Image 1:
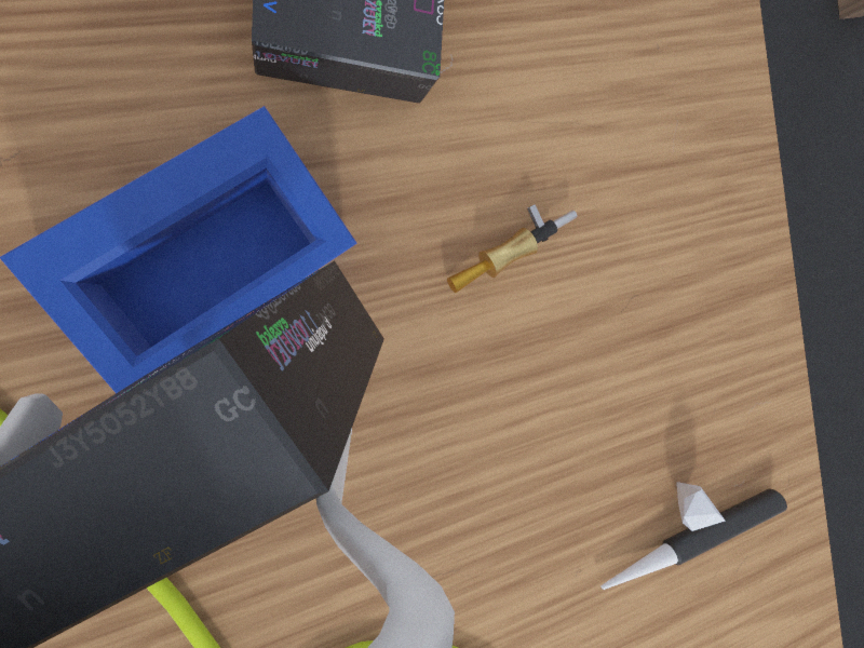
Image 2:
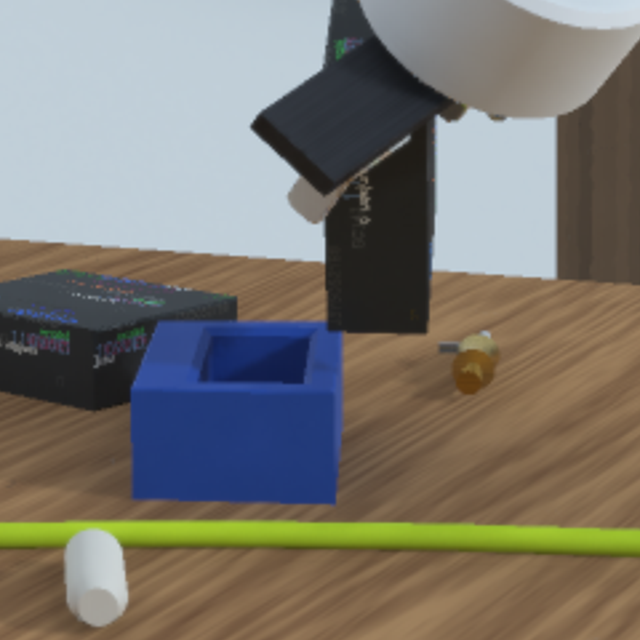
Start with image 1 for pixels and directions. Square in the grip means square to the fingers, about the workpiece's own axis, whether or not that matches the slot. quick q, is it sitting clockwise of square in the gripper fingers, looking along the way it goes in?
no
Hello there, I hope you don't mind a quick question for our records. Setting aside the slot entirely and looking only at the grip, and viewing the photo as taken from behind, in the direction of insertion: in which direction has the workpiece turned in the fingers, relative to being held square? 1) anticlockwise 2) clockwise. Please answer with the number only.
1
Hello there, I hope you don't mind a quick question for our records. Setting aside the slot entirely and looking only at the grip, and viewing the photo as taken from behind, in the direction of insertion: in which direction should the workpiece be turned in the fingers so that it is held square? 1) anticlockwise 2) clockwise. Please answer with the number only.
2
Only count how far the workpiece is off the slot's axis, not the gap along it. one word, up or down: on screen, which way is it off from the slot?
down
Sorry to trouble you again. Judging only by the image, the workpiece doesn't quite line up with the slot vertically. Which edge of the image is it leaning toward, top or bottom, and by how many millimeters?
Bottom, 24.9 mm
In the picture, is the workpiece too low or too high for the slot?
It's too low in the picture.
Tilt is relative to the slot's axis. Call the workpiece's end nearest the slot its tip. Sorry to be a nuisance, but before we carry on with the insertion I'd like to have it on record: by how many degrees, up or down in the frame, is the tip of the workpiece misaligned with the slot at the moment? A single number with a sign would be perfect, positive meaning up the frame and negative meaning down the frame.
+11°
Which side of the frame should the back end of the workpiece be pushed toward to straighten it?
Right
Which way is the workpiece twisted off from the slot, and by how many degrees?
Clockwise, 2°
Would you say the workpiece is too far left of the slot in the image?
No
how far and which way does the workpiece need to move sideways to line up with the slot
16.6 mm left
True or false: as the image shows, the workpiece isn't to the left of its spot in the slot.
True
